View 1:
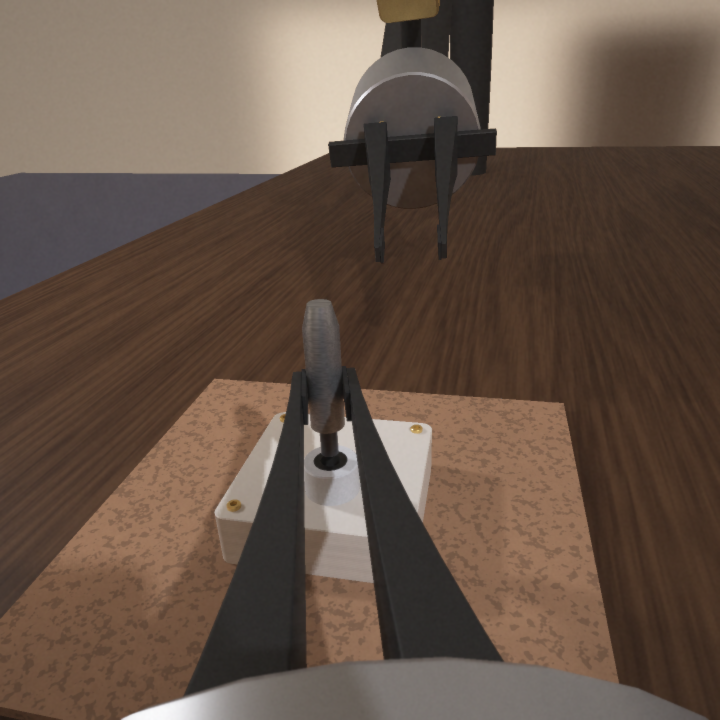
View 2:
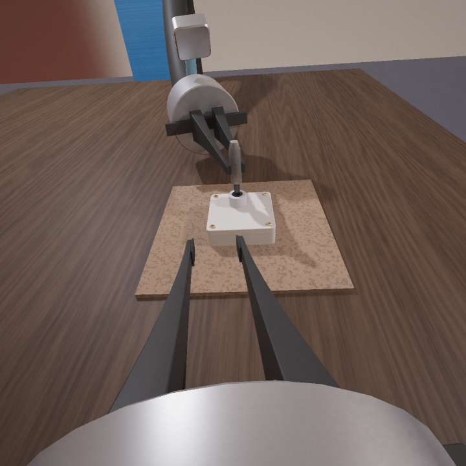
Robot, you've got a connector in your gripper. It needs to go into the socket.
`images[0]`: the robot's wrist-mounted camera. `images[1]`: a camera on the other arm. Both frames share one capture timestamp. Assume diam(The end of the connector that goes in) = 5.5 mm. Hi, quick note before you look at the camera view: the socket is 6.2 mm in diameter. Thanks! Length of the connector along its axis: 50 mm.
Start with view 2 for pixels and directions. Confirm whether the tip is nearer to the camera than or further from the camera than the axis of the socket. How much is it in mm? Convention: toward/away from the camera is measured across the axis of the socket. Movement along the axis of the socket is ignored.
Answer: 0.1 mm nearer
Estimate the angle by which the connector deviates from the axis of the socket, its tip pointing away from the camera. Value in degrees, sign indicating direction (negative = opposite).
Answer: 0
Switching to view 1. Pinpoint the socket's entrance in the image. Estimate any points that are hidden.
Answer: (330, 460)
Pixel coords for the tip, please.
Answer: (330, 454)
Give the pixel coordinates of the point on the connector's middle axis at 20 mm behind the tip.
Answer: (326, 398)
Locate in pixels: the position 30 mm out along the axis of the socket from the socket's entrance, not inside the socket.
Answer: (324, 375)
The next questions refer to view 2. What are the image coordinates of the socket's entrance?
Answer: (237, 194)
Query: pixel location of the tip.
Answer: (237, 191)
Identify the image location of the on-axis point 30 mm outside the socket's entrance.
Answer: (235, 165)
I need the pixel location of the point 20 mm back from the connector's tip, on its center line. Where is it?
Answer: (235, 173)
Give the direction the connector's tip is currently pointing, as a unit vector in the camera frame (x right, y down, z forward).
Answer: [0.06, 0.78, 0.63]
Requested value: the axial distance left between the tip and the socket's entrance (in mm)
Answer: 2.3
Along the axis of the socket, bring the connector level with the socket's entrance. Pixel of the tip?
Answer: (237, 194)
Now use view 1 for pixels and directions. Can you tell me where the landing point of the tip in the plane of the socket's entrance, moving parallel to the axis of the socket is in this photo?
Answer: (330, 460)
